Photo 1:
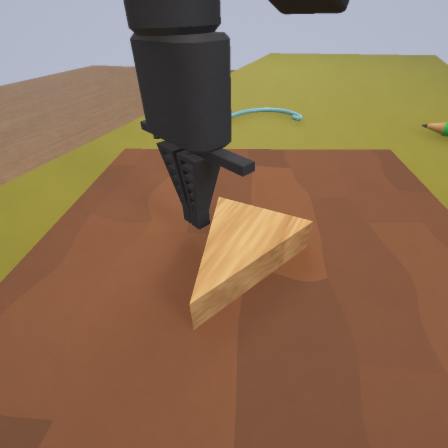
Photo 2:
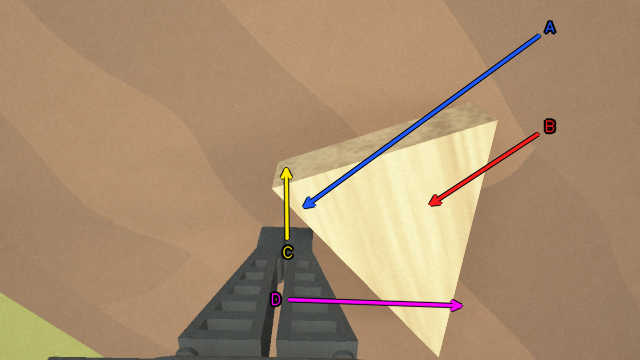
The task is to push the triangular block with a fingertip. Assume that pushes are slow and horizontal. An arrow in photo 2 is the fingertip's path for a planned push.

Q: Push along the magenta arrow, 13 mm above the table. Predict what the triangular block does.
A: It slides, and turns counterclockwise by about 25° (seen from above).
